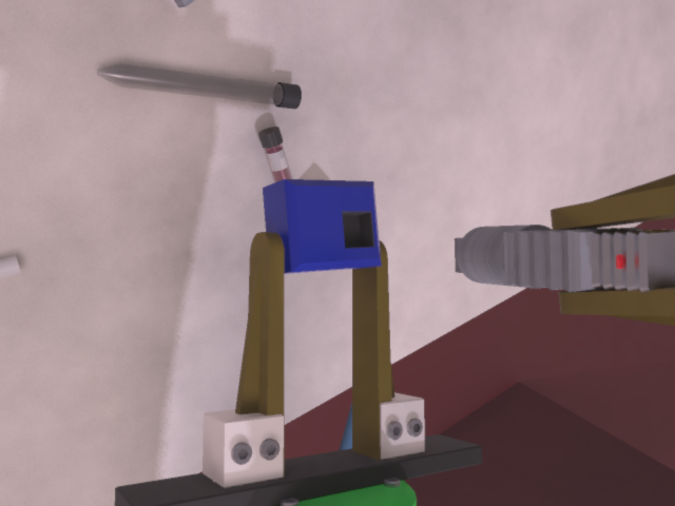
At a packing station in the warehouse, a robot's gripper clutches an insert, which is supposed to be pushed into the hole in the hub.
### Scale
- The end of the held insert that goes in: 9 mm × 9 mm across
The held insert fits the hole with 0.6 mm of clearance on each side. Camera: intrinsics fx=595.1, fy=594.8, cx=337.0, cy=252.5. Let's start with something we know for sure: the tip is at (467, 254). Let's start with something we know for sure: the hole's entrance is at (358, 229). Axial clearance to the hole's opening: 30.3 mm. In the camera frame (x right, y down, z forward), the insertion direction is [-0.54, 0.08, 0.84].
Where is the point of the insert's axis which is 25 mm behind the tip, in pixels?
(538, 256)

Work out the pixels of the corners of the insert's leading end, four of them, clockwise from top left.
(454, 238), (480, 237), (481, 269), (455, 271)

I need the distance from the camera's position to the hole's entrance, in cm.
17.6 cm

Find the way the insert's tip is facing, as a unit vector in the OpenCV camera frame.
[-0.44, -0.02, 0.90]

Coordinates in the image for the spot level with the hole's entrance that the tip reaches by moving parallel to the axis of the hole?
(396, 262)

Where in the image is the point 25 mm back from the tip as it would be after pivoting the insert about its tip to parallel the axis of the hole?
(547, 245)

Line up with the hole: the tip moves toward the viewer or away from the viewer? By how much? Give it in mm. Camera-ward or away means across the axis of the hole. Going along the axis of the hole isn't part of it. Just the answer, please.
12.1 mm toward

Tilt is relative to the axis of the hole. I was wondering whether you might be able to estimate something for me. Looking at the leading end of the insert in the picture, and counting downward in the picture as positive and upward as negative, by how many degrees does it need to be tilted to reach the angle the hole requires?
+5°

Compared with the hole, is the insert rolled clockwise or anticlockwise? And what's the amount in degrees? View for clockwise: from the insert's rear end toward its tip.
0°

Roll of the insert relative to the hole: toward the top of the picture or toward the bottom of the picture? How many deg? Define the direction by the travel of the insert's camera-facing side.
0°

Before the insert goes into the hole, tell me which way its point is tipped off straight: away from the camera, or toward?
Away

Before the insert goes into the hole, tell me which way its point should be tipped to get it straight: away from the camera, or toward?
Toward

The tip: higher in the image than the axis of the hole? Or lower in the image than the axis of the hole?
lower

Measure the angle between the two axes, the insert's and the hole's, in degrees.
9
